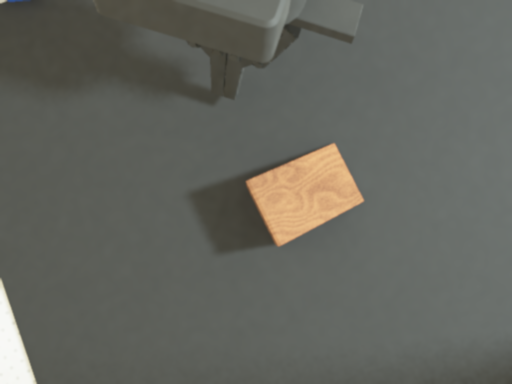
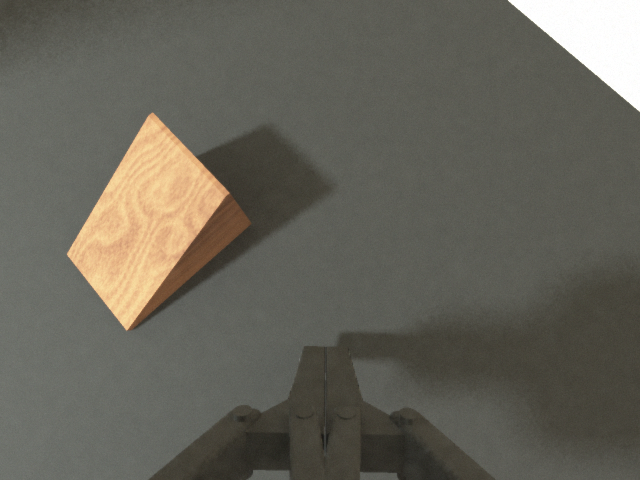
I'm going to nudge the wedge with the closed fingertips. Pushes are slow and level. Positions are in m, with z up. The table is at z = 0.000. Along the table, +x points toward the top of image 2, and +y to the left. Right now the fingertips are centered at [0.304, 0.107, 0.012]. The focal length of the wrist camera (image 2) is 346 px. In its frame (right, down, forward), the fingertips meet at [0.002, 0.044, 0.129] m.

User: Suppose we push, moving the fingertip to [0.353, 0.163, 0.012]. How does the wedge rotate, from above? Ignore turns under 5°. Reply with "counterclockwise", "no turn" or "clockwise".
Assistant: no turn

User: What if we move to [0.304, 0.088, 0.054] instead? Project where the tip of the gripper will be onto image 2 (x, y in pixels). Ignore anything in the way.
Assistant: [402, 374]
